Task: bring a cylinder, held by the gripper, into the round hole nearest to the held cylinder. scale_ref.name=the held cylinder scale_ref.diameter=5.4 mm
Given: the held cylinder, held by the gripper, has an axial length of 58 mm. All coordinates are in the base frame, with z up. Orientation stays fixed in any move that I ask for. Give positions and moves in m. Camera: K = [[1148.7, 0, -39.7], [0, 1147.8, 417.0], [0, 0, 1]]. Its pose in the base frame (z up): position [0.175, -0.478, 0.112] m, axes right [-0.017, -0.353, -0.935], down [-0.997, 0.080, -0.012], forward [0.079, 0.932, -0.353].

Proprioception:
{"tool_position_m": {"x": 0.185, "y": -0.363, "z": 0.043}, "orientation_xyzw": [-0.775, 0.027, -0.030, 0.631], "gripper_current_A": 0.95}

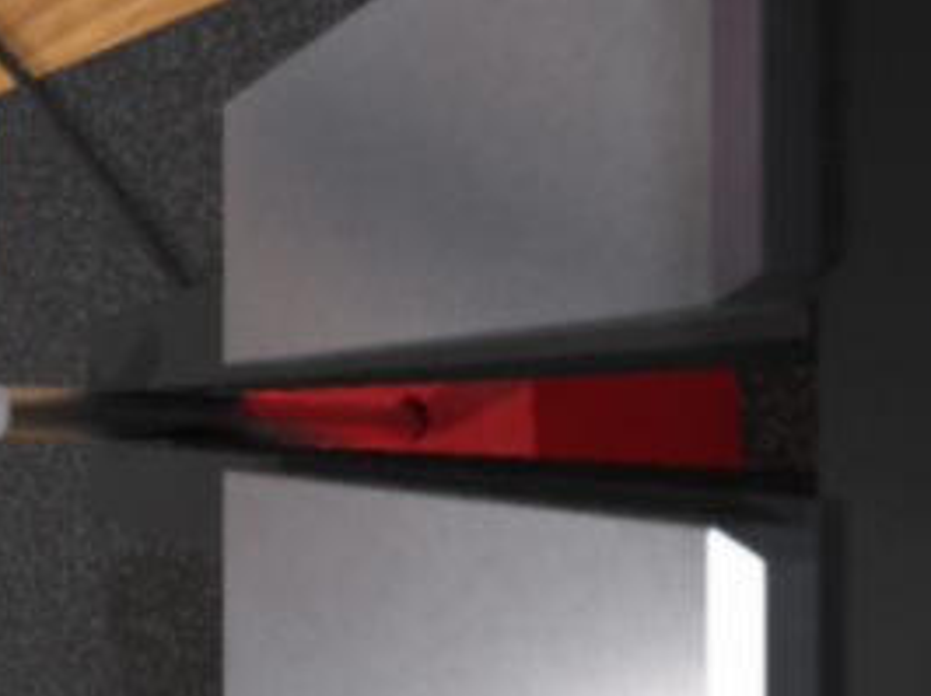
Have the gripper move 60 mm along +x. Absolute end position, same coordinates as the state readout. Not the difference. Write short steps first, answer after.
Now at {"x": 0.185, "y": -0.363, "z": 0.043}
Move by {"x": 0.060, "y": 0.000, "z": 0.000}
x: 0.185 + 0.060 = 0.245
y: -0.363 + 0.000 = -0.363
z: 0.043 + 0.000 = 0.043
=> {"x": 0.245, "y": -0.363, "z": 0.043}

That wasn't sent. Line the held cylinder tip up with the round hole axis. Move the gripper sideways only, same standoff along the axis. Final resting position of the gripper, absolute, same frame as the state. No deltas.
{"x": 0.186, "y": -0.362, "z": 0.043}
